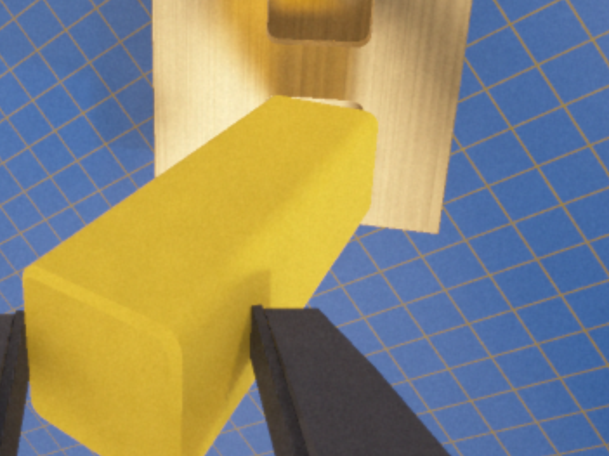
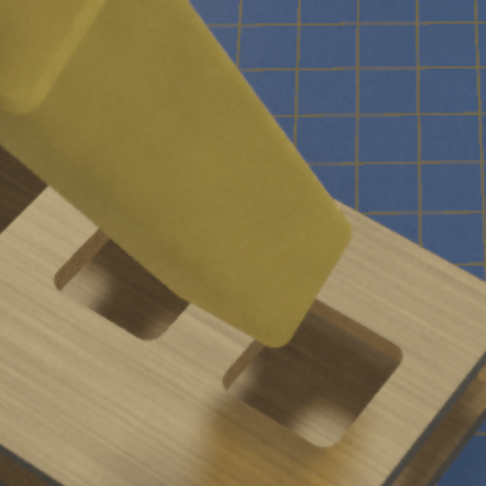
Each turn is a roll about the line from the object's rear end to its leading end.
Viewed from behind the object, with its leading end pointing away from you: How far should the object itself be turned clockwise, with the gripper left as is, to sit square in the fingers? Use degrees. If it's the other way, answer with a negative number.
-2
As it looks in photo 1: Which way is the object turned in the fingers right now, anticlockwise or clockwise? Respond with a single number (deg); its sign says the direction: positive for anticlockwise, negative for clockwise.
-2
